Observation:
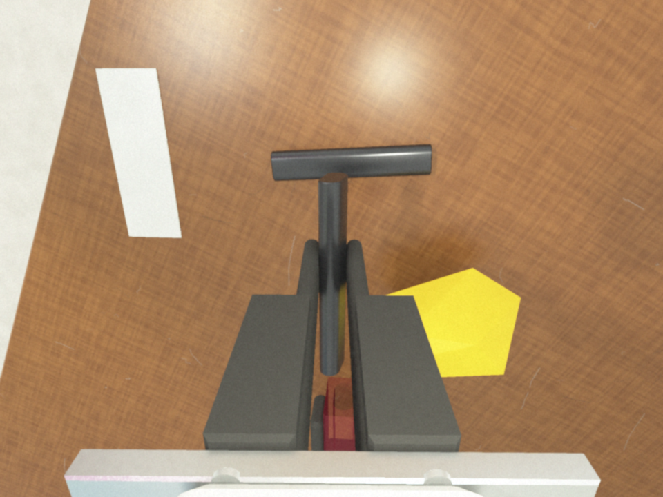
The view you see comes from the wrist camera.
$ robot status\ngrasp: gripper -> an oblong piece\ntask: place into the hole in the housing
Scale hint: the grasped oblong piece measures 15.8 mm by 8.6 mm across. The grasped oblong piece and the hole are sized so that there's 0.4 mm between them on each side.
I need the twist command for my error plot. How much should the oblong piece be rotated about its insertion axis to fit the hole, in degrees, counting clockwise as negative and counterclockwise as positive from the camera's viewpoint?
11.6°

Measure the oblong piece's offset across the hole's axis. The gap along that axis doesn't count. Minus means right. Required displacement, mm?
-5.1 mm

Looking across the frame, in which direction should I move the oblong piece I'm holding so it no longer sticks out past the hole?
To the right.

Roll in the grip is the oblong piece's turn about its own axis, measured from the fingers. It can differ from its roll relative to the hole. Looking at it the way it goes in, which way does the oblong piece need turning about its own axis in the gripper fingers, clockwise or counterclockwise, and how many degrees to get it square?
16.2° counterclockwise

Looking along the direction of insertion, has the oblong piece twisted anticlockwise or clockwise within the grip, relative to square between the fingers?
clockwise

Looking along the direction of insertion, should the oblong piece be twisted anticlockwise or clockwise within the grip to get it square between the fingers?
anticlockwise
